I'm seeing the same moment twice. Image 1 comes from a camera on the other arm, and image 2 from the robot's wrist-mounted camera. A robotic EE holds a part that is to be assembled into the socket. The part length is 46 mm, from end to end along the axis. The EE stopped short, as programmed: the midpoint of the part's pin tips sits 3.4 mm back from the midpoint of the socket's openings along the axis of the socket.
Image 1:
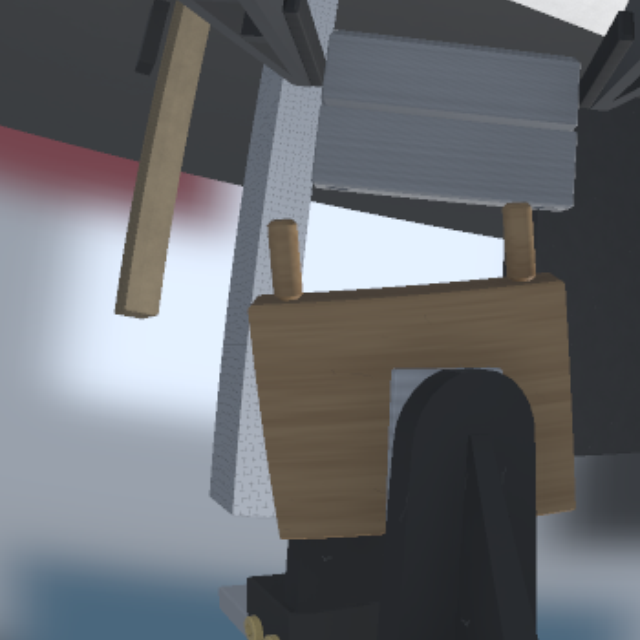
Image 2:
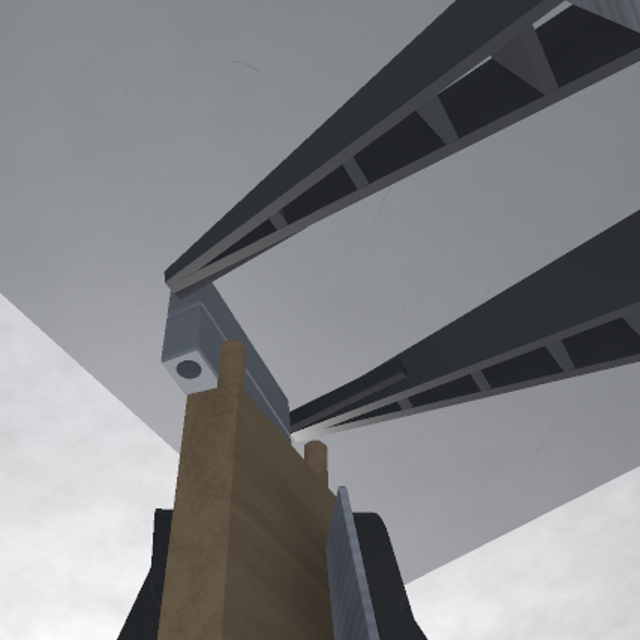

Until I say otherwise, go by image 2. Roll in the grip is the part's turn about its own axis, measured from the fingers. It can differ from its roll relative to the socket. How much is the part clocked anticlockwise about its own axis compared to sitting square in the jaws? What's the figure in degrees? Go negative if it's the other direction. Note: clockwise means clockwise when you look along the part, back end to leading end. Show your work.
Across its leading end, its midline runs from (267,400) to (288,396)
Square in the fingers, that would run from (266,397) to (289,399)
So it's rolled about 31° anticlockwise
=> 31
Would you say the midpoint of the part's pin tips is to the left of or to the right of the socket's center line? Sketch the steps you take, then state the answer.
Leading end at (278,398), socket at (231,428)
Gap along the axis ≈ 3.4 mm
Pushed straight in, it lands at (277,384)
Its miss has a component of 46.4 px to the right
Scale that way ≈ 5.72 px/mm
Offset = 46.4 / 5.72 = 8.1 mm
=> right
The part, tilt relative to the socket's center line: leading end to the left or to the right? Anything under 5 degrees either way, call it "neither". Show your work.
Leading end at (278,398)
30 mm back along its center line: (273,583)
If it were straight, that would be at (287,560)
The difference has a component of 12.7 px to the left
At about 7.44 px/mm, that's 12.7 / 7.44 = 1.7 mm
Its back end leans asin(1.7 / 30) = 3° that way, so its leading end points to the right
=> neither
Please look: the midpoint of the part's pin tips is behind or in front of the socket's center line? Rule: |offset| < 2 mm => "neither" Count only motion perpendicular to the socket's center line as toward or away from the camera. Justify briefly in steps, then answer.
Image 2: leading end at (278,398), socket at (231,428)
Image 1: leading end at (399,212), socket at (441,199)
Let g be the gap along the axis, d the offset away from image 2's camera, and s the offset to the right in image 2
s ≈ 8.1 mm
In image 2 it looks -5.2 mm out along the axis: 0.74 g + 0.68 d - 0.03 s = -5.2
In image 1 it looks 2.3 mm out along the axis: 1.0 g + 0.05 d - 0.08 s = 2.3
Solving: g = 3.5 mm, d = -11.1 mm
=> in front
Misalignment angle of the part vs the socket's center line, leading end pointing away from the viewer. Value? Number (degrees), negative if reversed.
-12
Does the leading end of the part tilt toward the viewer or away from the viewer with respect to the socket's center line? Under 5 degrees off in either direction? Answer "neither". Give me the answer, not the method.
toward
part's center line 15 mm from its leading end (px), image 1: (408,320)
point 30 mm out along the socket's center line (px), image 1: (425,394)
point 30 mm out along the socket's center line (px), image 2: (228,582)
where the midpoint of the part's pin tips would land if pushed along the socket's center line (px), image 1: (402,187)
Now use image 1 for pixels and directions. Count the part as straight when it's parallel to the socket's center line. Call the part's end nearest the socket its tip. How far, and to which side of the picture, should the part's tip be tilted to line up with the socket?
9° to the right
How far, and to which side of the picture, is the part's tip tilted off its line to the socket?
9° to the left
